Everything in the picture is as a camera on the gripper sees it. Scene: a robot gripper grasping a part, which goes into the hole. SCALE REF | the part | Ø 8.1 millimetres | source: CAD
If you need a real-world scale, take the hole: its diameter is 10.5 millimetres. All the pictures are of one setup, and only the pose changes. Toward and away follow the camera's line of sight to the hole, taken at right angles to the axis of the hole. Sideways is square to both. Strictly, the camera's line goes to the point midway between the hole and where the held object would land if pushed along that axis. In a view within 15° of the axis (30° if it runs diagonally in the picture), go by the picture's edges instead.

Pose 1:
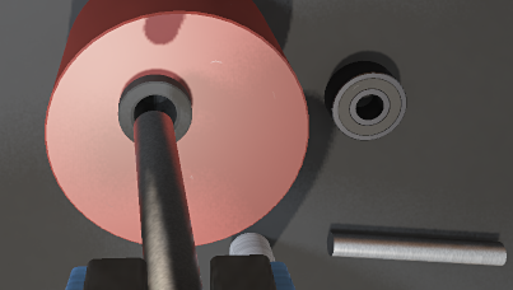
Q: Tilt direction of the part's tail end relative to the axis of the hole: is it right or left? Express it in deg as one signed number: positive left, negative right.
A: -3
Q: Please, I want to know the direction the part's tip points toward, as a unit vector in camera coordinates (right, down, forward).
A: [-0.08, -0.41, 0.91]
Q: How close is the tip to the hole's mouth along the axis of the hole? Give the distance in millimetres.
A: 24.9 mm

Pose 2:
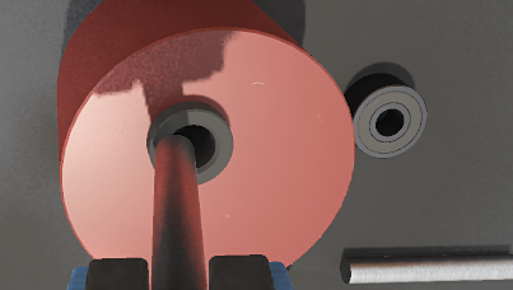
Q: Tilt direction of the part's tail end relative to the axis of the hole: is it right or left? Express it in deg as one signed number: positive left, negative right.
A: 8
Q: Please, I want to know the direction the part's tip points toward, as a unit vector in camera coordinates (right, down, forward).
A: [0.01, -0.29, 0.96]
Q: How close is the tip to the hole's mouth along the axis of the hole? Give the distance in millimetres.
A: 2.0 mm

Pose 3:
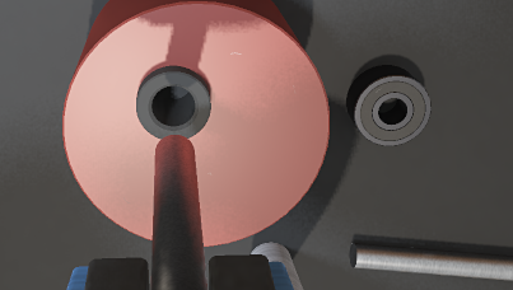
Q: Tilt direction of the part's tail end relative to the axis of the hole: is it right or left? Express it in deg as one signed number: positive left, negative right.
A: 0
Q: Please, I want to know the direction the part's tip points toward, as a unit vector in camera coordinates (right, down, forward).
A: [0.01, -0.29, 0.96]
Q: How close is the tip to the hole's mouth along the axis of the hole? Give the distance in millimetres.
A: 24.0 mm

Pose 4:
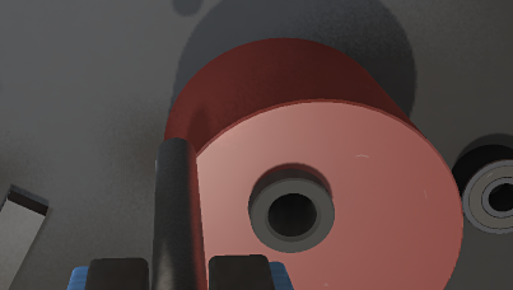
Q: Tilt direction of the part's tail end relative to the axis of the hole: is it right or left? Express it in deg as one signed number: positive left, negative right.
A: 0
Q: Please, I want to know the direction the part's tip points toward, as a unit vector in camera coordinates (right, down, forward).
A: [0.01, -0.28, 0.96]
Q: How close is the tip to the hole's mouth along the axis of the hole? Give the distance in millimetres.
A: 1.1 mm

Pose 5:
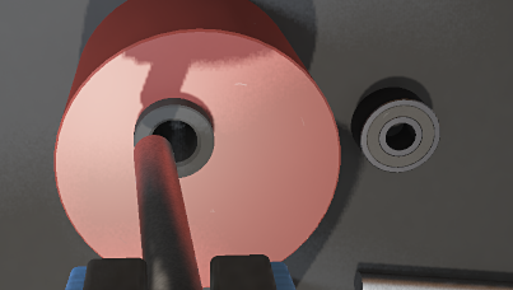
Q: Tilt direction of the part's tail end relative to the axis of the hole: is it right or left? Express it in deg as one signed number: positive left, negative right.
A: -3
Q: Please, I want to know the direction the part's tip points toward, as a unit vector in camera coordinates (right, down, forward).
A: [-0.08, -0.29, 0.95]
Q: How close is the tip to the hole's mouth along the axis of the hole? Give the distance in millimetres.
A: 11.2 mm

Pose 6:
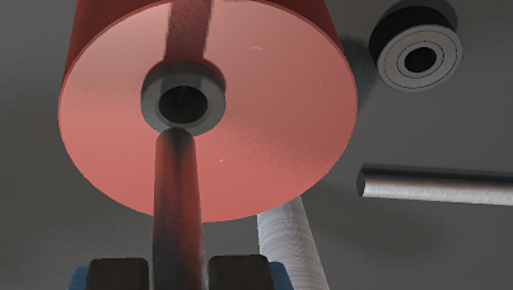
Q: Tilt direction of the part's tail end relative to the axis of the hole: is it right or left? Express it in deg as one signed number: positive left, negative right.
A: 0
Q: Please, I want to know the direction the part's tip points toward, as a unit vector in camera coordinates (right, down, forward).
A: [0.01, -0.33, 0.95]
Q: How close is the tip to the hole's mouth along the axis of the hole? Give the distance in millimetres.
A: 7.9 mm

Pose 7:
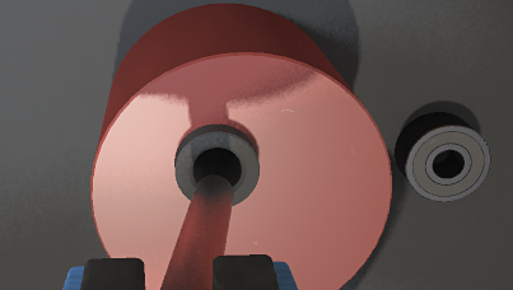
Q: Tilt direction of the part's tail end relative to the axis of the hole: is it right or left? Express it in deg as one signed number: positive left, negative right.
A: 7
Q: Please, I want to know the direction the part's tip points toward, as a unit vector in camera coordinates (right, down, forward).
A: [0.16, -0.10, 0.98]
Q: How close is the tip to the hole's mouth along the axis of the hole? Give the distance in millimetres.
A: 3.9 mm

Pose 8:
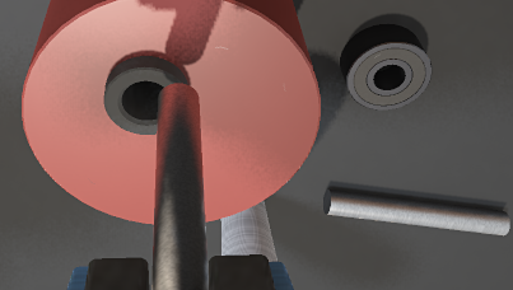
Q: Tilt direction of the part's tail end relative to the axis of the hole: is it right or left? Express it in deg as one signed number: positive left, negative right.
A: 0
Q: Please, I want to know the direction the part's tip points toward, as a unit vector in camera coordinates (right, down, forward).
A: [0.02, -0.53, 0.85]
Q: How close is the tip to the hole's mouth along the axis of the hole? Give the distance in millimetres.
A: 7.2 mm
